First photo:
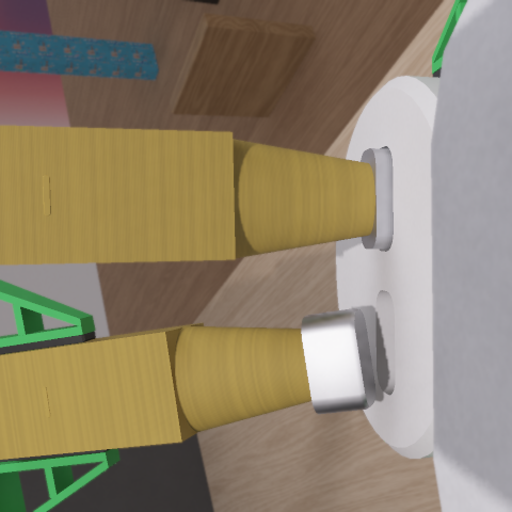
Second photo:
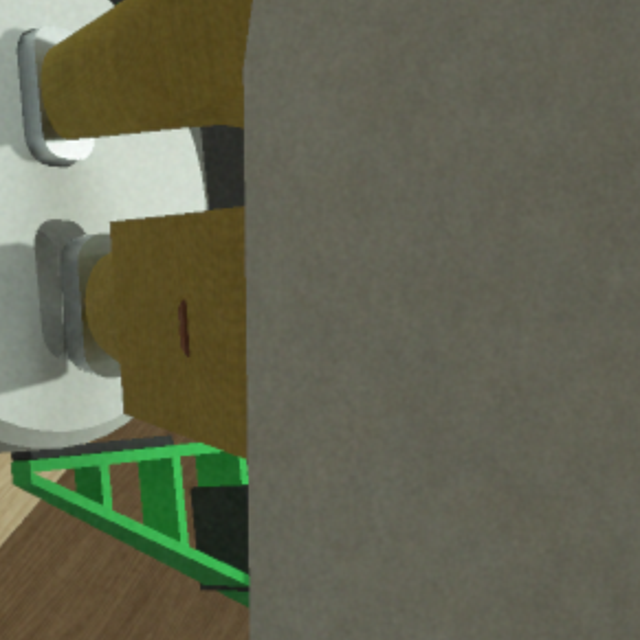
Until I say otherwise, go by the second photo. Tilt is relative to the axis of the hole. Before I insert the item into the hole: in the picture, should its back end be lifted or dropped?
Lifted

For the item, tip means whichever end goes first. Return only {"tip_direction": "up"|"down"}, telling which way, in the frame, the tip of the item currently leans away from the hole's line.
{"tip_direction": "up"}

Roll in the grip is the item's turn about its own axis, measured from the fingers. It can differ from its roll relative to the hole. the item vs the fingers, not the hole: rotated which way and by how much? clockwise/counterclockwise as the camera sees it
counterclockwise, 3°

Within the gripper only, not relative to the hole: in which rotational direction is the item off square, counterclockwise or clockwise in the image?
Counterclockwise

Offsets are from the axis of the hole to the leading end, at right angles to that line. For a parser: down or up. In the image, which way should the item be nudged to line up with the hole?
up

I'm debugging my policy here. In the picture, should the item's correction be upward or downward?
Upward

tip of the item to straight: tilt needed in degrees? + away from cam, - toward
-30°

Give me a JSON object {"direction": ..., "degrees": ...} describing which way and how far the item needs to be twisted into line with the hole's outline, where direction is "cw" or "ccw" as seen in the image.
{"direction": "cw", "degrees": 3}

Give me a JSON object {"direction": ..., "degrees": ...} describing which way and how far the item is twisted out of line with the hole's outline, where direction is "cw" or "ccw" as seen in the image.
{"direction": "ccw", "degrees": 3}

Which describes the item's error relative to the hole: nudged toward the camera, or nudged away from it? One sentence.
It's nudged away from the camera.
